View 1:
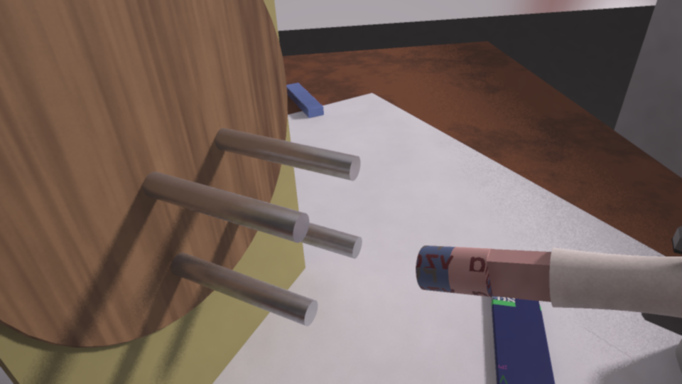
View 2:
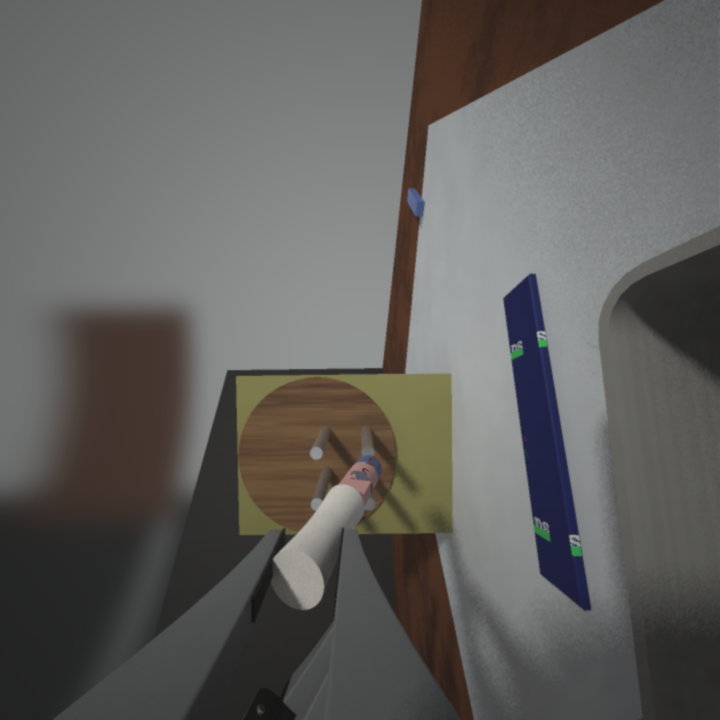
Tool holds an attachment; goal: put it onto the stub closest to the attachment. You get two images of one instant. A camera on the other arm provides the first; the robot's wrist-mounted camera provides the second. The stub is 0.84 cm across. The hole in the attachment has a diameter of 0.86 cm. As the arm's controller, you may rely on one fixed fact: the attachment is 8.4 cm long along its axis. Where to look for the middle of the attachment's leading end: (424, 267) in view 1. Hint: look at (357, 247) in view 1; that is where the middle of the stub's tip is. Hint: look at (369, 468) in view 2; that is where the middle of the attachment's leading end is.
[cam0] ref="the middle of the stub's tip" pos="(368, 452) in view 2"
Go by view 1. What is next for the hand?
Tilt the attachment's tail end 11° toward the bottom of the picture and 12° further from the camera, pivoting on its leading end. Then slide it straight on.
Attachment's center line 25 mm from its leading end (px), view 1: (498, 273)
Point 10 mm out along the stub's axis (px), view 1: (382, 255)
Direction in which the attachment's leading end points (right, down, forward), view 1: [-0.85, 0.01, 0.53]
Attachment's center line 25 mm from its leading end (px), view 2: (355, 487)
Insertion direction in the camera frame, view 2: [0.00, -0.02, 1.00]
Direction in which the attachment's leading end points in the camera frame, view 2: [0.28, -0.03, 0.96]
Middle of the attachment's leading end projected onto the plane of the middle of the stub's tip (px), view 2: (367, 452)
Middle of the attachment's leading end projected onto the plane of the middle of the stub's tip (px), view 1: (357, 247)
